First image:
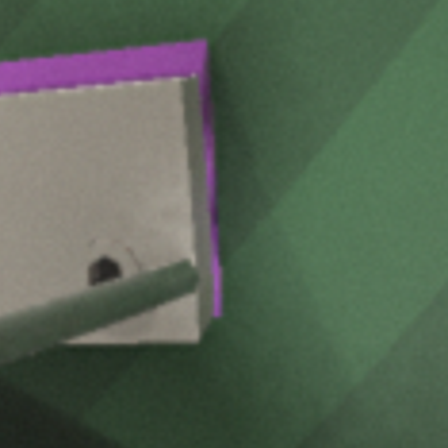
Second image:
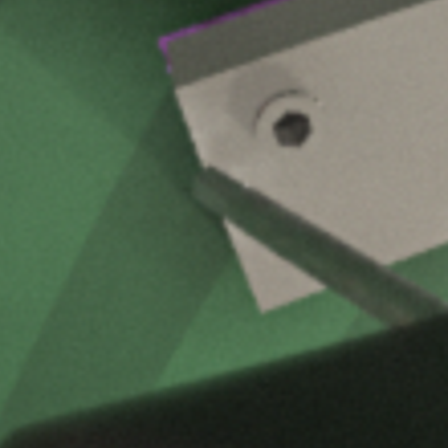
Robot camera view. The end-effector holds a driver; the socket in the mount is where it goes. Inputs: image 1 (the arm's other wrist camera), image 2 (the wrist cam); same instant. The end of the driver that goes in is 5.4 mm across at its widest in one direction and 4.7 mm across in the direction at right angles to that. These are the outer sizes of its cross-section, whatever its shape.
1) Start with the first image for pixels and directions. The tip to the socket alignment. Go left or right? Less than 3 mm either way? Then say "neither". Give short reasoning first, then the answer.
Tip at [185, 276], socket at [104, 275]
Gap along the axis ≈ 5.9 mm
Pushed straight in, it lands at [191, 268]
Its miss has a component of 86.0 px right
Scale that way ≈ 6.62 px/mm
Offset = 86.0 / 6.62 = 13.0 mm
So: left
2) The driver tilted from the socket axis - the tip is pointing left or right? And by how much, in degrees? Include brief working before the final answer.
Tip at [185, 276]
30 mm back along its center line: [55, 321]
If it were straight, that would be at [144, 328]
The difference has a component of 93.7 px left
At about 8.21 px/mm, that's 93.7 / 8.21 = 11.4 mm
Its tail end leans asin(11.4 / 30) = 22° that way, so its tip points right
So: right, 22°
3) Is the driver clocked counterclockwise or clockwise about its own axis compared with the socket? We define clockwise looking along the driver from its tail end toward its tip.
clockwise
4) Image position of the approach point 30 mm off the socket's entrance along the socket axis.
[50, 322]
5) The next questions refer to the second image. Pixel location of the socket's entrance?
[292, 129]
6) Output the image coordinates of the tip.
[208, 184]
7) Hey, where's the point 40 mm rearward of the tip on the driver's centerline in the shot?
[382, 293]
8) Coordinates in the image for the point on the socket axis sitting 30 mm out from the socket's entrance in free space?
[336, 234]
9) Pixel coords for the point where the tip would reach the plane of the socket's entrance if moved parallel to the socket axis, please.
[204, 164]
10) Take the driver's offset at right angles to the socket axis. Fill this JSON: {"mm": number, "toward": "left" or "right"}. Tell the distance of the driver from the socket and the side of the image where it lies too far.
{"mm": 13.1, "toward": "left"}
